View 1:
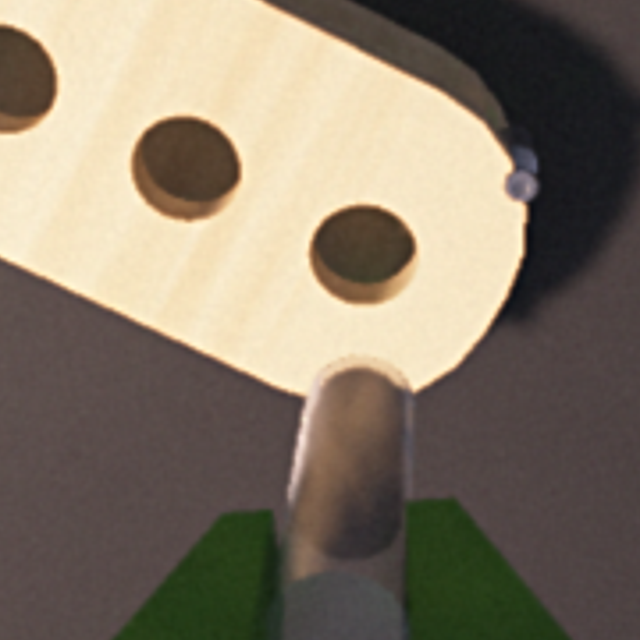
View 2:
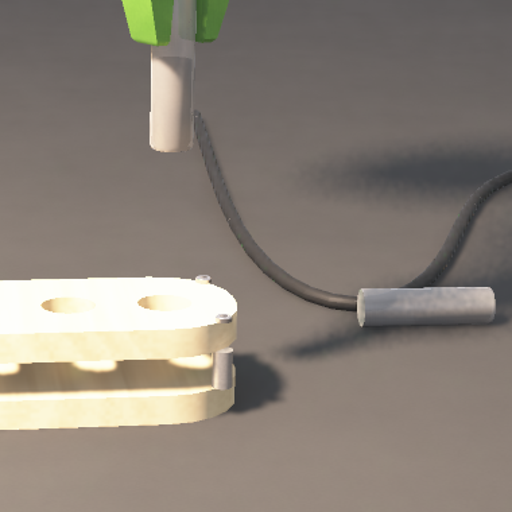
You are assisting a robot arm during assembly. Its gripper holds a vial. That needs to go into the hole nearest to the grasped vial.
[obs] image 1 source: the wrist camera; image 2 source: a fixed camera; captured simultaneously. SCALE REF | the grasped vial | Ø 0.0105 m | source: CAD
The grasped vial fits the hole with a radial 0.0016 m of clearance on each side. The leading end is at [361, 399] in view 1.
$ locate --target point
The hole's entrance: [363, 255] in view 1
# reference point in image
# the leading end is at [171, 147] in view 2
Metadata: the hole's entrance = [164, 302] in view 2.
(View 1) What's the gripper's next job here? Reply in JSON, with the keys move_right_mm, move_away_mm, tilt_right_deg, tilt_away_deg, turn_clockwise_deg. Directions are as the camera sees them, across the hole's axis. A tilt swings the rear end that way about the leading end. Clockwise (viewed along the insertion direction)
{"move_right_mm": -1.5, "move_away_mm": 0.2, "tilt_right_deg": 0, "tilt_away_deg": 0, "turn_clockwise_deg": 0}
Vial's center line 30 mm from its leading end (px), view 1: [343, 573]
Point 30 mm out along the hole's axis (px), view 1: [350, 360]
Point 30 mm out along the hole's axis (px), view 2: [166, 185]
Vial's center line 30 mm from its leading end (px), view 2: [173, 23]
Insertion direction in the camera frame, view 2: [-0.01, 0.94, 0.33]
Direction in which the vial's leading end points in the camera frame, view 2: [-0.01, 0.94, 0.33]
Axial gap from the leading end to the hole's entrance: 39.1 mm
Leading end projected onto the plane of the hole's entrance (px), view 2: [169, 301]
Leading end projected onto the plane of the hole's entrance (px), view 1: [375, 255]
